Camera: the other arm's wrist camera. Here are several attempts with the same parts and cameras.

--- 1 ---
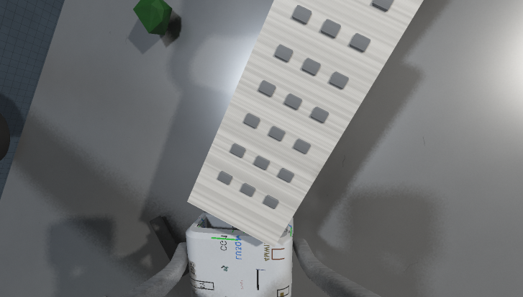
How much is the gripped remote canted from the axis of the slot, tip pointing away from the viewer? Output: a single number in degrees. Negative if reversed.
8
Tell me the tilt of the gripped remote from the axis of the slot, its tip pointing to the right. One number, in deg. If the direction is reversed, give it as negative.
-26
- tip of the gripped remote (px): [233, 218]
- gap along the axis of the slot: 10.9 mm

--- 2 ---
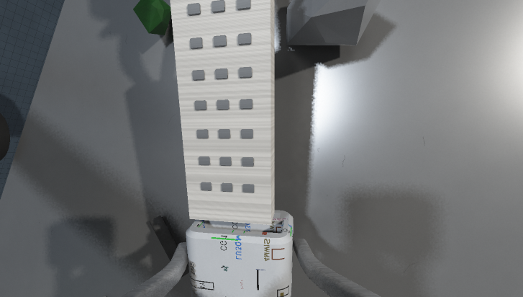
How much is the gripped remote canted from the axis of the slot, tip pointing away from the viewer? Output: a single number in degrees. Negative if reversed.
1
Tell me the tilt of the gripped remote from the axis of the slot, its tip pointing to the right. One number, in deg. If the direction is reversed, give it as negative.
0
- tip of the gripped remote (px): [232, 216]
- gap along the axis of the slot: 4.8 mm

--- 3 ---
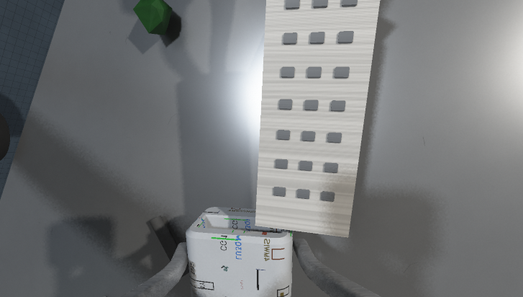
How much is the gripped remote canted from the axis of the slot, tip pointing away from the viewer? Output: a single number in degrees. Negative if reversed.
-2
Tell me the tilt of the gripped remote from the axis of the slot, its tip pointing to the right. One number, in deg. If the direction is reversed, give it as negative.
-3
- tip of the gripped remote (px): [300, 225]
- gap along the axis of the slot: 3.4 mm

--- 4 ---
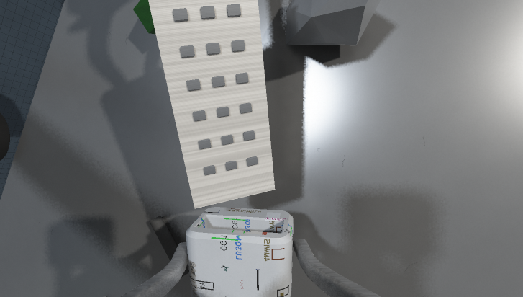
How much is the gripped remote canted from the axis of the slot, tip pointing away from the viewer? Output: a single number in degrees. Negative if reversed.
7
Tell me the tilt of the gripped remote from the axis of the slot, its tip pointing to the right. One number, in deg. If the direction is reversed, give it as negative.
6
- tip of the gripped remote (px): [233, 193]
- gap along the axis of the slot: 15.0 mm
